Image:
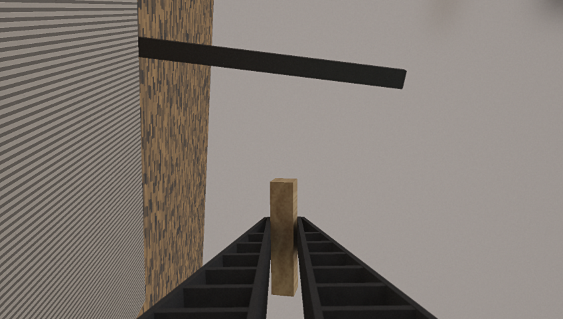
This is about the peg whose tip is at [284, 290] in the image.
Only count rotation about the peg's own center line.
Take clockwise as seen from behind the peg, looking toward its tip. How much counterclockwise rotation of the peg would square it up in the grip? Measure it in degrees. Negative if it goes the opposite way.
12

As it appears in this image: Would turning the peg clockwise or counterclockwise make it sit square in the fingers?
Counterclockwise

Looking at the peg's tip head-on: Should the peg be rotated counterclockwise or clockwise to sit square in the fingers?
Clockwise
